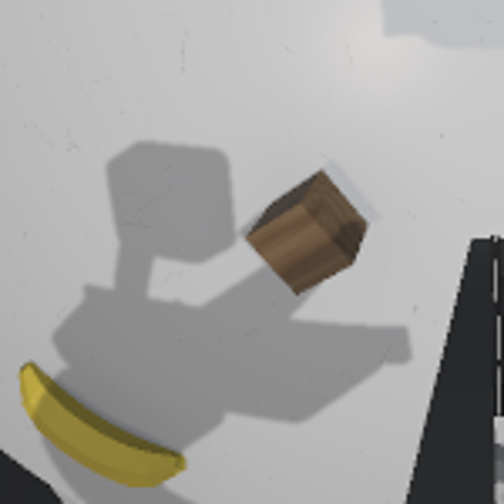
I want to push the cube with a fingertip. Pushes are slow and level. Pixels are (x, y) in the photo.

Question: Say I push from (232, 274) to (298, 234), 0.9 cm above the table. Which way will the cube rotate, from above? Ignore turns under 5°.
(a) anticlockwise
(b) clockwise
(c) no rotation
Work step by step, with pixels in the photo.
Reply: In the photo, it goes mostly right.
The center of mass is at (309, 231). Projected to the push's height, it's at (312, 226).
The push's line passes through the center of mass.
Pushing right, through the center of mass, slides it with almost no turn.
Answer: c
